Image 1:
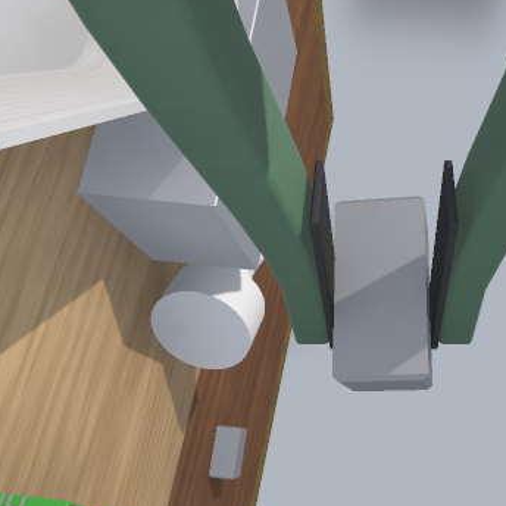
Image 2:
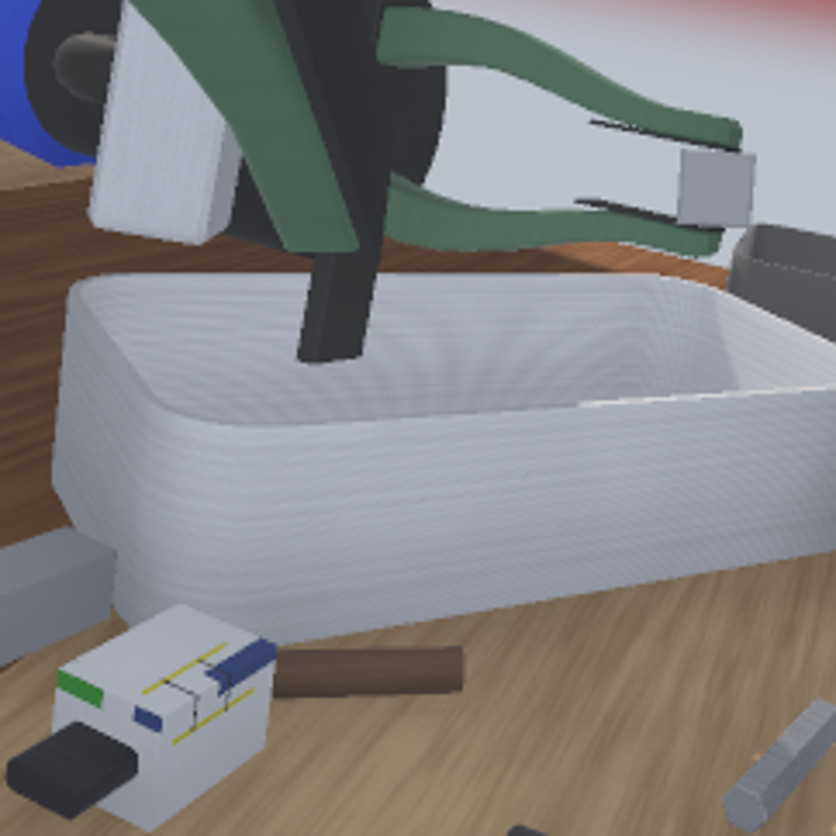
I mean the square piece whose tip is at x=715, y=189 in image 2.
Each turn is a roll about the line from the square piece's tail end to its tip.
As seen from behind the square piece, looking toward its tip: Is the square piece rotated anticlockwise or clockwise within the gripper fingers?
clockwise
